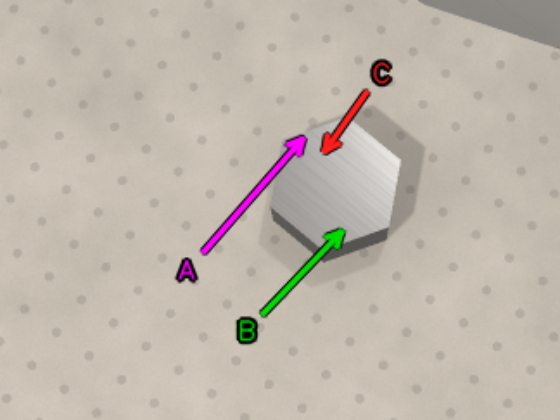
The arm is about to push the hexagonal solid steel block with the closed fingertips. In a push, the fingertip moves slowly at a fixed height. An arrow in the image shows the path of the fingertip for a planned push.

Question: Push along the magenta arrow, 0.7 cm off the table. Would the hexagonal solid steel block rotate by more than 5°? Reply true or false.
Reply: true
